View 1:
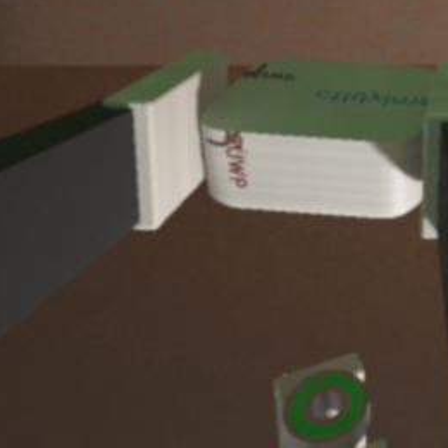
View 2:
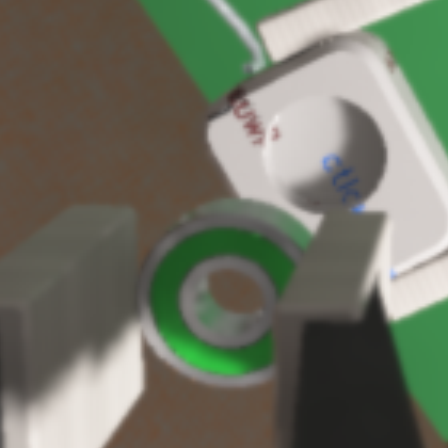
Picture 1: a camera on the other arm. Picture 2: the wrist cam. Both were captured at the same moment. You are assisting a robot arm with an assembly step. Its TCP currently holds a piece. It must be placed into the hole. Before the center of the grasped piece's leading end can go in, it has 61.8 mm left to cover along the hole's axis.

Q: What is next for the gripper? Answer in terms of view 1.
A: It's lined up and straight, so slide it straight in.

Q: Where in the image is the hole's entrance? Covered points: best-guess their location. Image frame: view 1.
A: [313, 170]

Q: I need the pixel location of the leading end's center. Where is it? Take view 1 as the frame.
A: [326, 404]

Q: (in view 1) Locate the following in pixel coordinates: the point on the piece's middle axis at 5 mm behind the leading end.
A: [327, 420]

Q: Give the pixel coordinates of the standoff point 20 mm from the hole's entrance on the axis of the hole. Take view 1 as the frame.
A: [317, 253]

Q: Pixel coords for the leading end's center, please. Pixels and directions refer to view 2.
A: [241, 282]

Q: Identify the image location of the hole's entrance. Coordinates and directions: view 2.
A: [325, 155]

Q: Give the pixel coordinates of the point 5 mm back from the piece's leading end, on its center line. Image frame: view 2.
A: [231, 298]

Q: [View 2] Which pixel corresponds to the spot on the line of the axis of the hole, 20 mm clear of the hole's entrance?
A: [304, 186]

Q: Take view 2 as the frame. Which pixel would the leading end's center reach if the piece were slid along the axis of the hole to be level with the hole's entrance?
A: [325, 155]

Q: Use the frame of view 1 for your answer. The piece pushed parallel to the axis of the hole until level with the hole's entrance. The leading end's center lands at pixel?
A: [313, 170]
